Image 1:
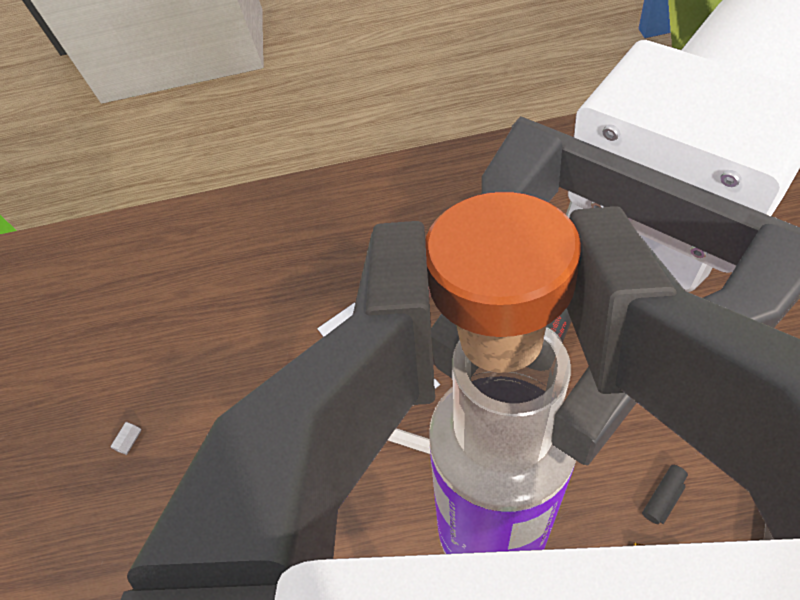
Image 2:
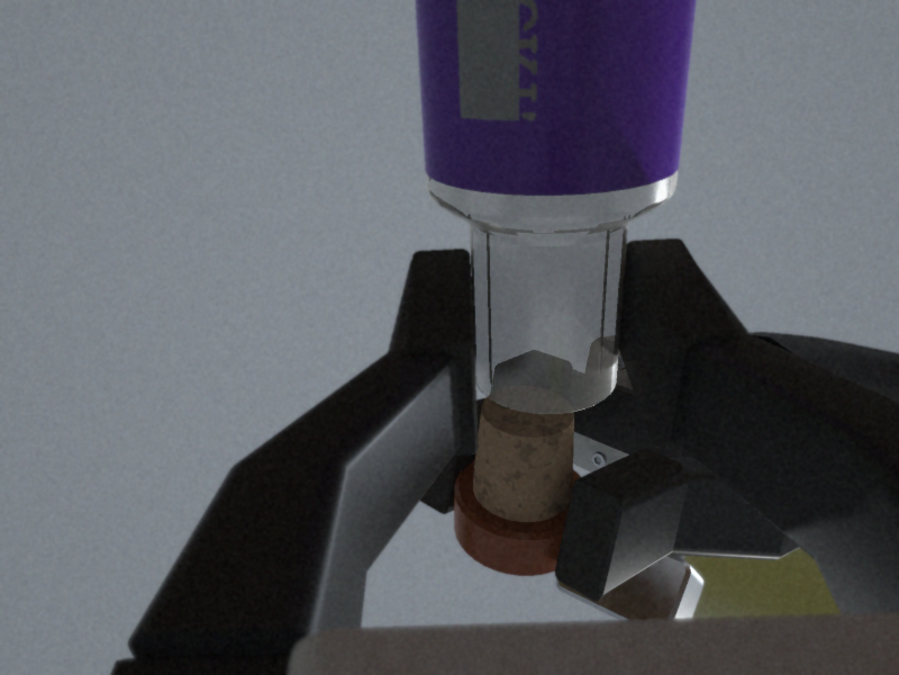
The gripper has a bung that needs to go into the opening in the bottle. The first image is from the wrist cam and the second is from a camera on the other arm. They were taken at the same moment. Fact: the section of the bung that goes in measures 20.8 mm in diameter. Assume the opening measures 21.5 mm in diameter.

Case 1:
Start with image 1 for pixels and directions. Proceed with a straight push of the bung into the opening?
Not yet. Swing the bung's back end 3 degrees right, pivoting on its leading end. Move the bung 3 mm right and 2 mm closer to the camera. Then guide it straight in.
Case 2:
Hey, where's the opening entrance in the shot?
(510, 362)
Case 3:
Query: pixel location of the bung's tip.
(501, 337)
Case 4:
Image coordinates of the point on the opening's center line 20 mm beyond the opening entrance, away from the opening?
(516, 311)
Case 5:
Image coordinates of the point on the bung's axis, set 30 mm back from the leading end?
(500, 246)
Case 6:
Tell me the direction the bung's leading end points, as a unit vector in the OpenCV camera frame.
[0.13, 0.63, 0.77]
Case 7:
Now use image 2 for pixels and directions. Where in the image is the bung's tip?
(527, 410)
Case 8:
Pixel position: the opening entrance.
(544, 377)
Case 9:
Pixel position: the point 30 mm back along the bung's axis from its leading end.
(519, 523)
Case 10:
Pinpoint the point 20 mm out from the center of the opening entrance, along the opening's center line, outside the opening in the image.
(542, 460)
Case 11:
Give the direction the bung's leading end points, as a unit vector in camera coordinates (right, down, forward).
[0.01, -0.89, -0.46]
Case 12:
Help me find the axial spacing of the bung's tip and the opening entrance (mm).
7 mm
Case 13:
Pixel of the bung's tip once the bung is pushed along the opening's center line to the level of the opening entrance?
(528, 377)
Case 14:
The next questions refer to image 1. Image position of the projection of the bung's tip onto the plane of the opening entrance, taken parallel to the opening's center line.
(499, 355)
